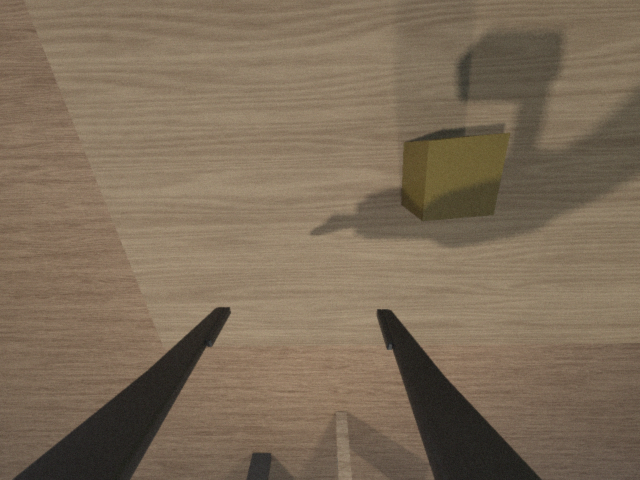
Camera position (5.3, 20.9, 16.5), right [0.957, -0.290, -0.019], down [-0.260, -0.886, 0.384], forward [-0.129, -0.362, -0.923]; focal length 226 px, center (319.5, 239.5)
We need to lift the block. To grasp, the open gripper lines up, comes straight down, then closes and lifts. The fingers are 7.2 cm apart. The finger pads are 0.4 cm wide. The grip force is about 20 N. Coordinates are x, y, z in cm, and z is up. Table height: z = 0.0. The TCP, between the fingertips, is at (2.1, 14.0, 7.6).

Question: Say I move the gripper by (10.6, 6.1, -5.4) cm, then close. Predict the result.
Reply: The fingers miss it, and close on air.

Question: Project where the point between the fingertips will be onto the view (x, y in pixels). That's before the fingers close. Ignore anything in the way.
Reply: (458, 119)

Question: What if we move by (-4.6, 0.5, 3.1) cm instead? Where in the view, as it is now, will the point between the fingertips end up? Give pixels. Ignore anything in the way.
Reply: (178, 380)

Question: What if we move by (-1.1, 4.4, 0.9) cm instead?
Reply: (239, 246)

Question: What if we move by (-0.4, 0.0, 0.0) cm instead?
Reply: (295, 312)

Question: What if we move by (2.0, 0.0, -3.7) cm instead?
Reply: (338, 264)
